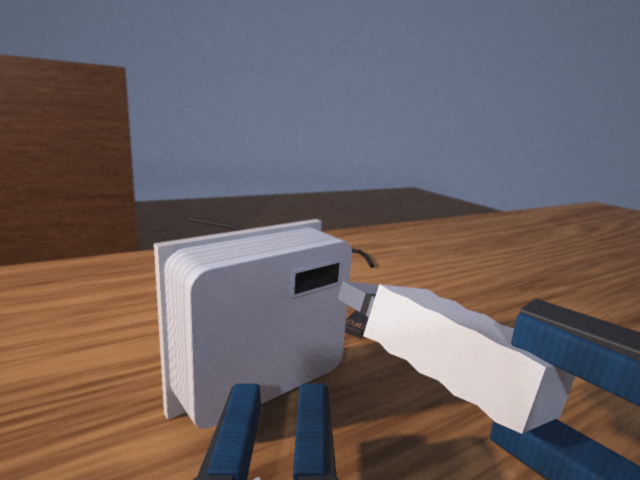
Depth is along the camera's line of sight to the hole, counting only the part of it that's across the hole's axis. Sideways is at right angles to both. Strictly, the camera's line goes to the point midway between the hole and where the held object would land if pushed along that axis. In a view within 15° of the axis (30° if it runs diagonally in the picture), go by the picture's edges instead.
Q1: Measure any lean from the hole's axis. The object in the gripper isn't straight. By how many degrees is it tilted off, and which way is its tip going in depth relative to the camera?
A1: 2°, tip away from the camera

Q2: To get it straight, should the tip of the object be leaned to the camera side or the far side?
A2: Lean it 2° to the camera side.

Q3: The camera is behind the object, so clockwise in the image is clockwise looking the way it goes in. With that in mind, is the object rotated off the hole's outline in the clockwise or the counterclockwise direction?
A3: It's rotated off in the clockwise direction.

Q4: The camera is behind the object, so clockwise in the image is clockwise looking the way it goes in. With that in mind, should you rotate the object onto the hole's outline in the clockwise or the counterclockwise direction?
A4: Rotate it in the counterclockwise direction.

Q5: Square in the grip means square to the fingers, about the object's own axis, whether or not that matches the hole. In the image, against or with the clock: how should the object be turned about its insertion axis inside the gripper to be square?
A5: against the clock

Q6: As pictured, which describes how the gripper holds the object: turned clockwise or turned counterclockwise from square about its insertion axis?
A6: It's held turned clockwise from square.

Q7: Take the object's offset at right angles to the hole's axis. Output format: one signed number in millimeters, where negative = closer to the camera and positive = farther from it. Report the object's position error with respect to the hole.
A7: -5.9

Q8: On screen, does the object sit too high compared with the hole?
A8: Yes

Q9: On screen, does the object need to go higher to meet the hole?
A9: No

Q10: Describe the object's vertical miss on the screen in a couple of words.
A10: Too far up
